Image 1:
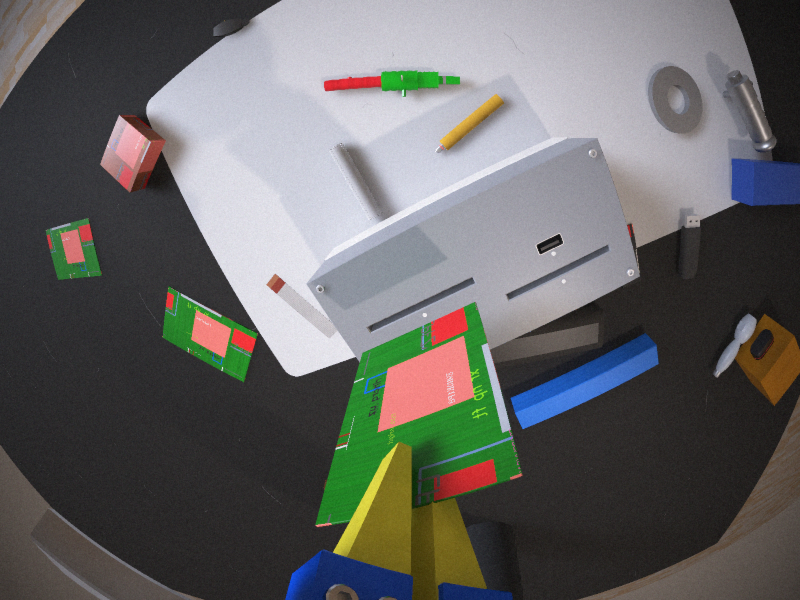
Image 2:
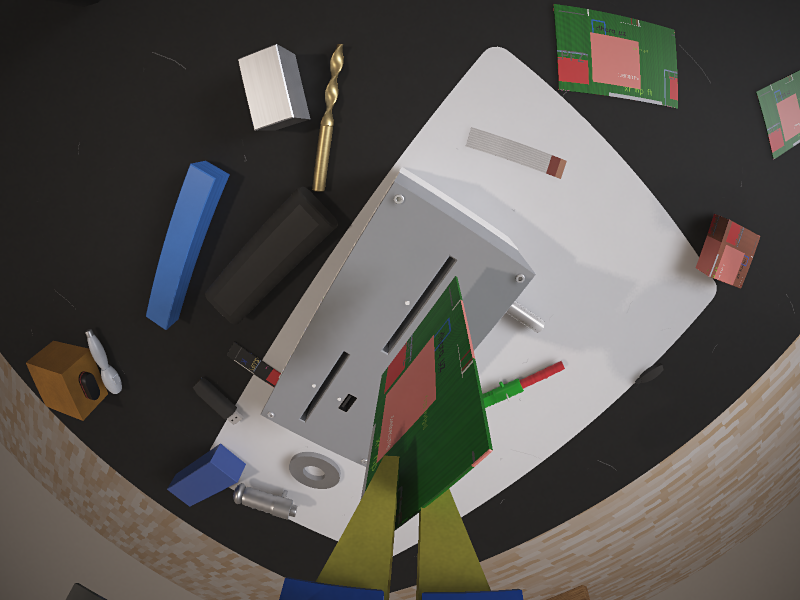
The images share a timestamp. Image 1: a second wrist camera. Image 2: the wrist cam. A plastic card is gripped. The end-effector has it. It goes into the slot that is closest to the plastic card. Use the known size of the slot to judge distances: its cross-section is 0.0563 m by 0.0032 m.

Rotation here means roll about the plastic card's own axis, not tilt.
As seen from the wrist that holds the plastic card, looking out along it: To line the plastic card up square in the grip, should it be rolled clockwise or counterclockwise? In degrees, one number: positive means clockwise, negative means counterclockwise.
-31
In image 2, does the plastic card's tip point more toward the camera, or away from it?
away
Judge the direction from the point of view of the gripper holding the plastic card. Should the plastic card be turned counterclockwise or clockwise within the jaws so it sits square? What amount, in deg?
counterclockwise, 31°
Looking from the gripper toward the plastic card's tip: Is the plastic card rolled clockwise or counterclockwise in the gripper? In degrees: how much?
clockwise, 31°
